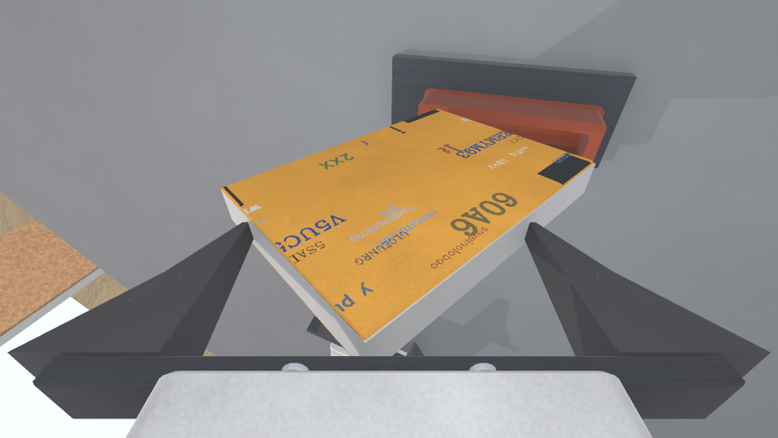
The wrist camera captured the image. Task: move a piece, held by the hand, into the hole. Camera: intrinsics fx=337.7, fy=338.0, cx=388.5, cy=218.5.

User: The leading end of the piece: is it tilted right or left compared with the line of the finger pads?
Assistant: right
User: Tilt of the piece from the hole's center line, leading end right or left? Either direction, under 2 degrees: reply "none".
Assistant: right
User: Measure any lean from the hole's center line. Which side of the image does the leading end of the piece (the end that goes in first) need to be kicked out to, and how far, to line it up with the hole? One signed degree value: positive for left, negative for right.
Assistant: 30°
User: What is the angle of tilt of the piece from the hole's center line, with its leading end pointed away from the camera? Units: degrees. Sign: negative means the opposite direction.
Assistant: 0
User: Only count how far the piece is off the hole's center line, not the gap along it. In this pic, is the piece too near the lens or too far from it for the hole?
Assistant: Too near
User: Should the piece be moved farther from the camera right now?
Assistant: Yes
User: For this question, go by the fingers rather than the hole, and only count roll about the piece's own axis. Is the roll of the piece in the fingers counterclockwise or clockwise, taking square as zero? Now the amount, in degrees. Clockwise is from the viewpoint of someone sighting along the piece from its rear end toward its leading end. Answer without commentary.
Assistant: counterclockwise, 1 degree
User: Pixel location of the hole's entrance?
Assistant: (501, 138)
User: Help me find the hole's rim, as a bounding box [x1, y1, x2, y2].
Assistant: [425, 114, 591, 163]
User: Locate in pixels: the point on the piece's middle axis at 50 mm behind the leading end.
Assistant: (427, 184)
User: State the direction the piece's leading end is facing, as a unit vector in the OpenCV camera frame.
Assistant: [0.74, -0.42, 0.52]
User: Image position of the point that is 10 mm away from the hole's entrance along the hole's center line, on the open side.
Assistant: (500, 145)
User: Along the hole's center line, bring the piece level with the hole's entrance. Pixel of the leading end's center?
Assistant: (503, 125)
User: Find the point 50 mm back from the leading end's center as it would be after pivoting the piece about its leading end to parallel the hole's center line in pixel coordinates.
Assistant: (490, 201)
